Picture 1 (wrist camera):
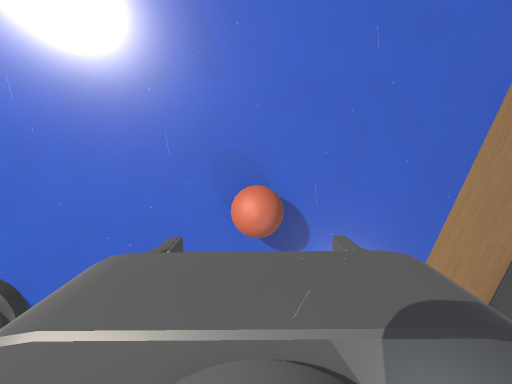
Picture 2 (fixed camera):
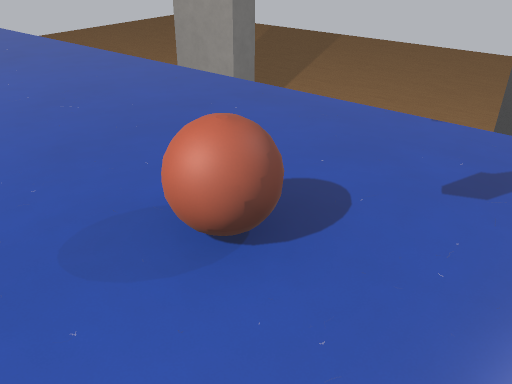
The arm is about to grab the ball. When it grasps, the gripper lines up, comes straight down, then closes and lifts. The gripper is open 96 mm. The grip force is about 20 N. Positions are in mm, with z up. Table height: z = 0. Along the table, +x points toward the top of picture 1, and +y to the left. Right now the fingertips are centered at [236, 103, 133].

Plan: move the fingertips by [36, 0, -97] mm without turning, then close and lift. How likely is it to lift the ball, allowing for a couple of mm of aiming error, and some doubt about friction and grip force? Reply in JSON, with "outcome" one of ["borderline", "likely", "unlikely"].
{"outcome": "unlikely"}

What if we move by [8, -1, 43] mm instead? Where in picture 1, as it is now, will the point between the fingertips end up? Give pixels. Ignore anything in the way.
[259, 268]

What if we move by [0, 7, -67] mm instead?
[249, 223]
